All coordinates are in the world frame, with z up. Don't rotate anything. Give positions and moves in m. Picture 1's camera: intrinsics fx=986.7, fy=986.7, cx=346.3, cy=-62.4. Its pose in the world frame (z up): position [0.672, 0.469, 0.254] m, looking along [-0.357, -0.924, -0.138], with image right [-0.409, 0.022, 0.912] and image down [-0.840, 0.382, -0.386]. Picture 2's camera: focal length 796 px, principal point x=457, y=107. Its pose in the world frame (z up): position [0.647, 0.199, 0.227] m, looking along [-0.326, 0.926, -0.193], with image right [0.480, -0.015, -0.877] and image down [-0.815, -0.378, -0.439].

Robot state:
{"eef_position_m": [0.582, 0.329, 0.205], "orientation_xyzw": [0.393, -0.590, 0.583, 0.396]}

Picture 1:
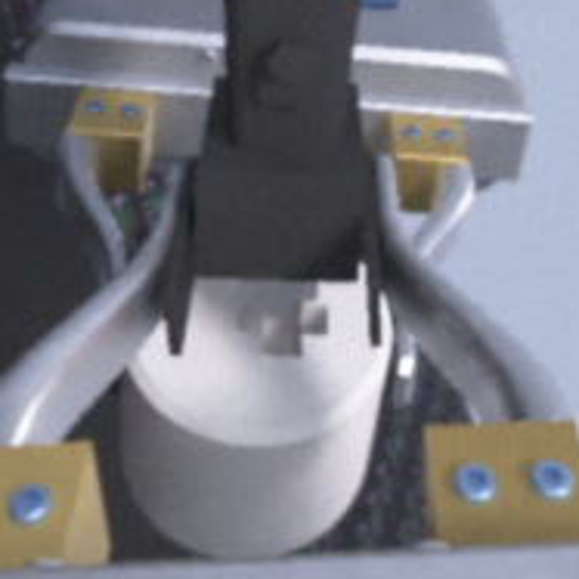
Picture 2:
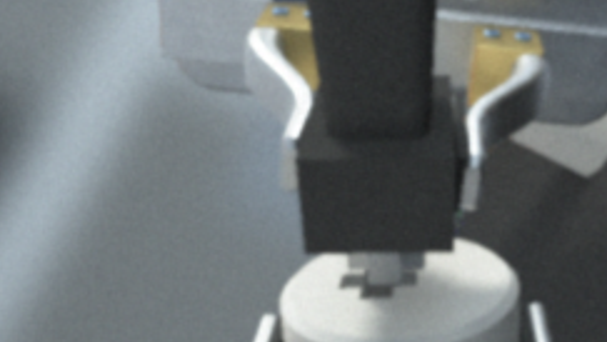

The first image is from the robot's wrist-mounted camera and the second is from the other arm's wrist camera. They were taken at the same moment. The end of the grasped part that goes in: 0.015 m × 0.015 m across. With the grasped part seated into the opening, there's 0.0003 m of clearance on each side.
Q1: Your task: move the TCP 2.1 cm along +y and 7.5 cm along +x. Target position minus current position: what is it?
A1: [0.075, 0.021, 0.000]
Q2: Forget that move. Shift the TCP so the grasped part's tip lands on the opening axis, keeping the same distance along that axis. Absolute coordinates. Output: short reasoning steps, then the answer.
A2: Now at [0.582, 0.329, 0.205]
Move by [-0.001, 0.002, 0.002]
x: 0.582 - 0.001 = 0.581
y: 0.329 + 0.002 = 0.331
z: 0.205 + 0.002 = 0.207
Final answer: [0.581, 0.331, 0.207]
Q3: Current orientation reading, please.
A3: [0.393, -0.590, 0.583, 0.396]
